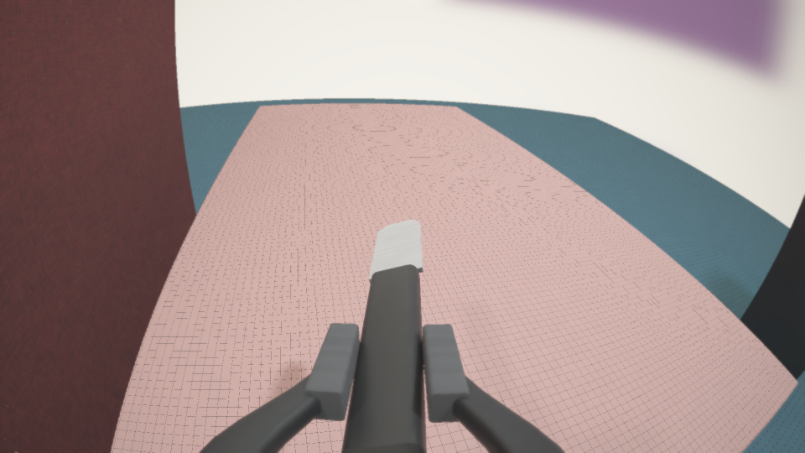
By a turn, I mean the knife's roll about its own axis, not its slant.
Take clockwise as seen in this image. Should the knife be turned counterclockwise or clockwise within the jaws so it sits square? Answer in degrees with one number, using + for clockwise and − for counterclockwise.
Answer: 16
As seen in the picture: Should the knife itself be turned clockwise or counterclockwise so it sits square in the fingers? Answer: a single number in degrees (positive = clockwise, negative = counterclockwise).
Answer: 16
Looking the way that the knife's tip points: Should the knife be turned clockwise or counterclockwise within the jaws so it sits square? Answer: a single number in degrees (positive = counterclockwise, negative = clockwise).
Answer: -16
